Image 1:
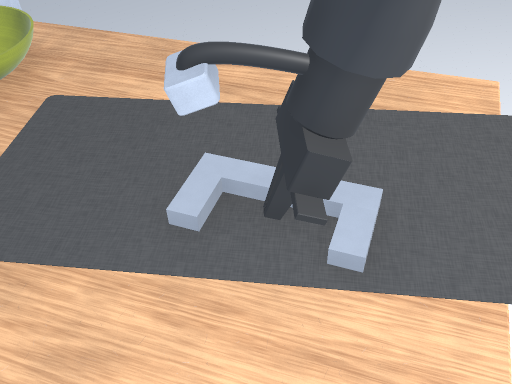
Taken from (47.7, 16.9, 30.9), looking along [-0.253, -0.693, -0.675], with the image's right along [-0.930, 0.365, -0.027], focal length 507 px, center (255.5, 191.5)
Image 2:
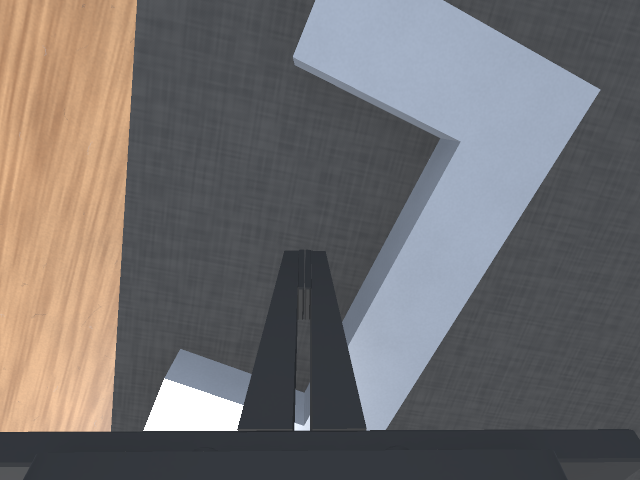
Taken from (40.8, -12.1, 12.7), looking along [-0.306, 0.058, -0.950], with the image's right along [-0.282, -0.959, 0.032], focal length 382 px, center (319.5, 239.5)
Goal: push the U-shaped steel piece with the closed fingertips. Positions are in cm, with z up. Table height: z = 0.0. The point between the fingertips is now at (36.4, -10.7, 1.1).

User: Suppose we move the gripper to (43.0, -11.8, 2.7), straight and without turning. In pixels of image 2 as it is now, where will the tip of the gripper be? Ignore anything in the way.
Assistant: (267, 24)

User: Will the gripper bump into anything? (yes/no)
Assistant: no

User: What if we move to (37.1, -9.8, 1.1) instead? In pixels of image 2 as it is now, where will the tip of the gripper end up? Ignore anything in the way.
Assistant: (271, 252)

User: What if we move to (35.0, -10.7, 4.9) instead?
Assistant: (319, 371)
